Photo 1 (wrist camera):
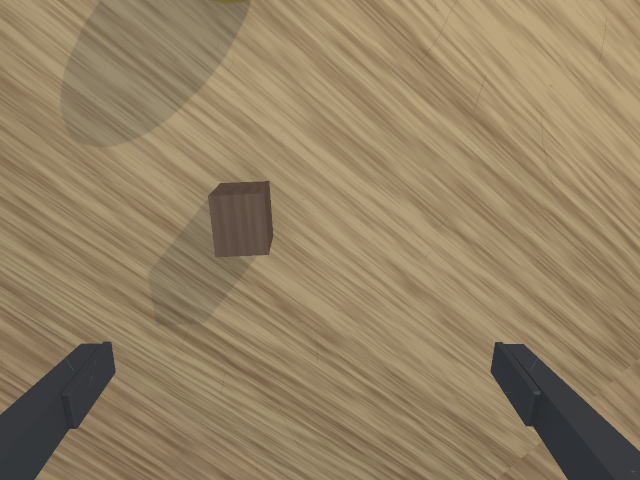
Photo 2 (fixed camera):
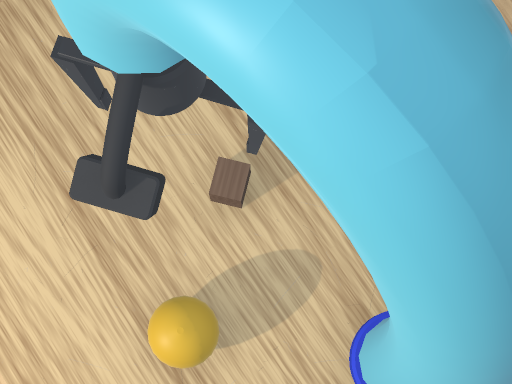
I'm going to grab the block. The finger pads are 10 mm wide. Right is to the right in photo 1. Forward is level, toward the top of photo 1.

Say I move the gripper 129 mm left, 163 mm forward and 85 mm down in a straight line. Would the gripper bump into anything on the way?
No
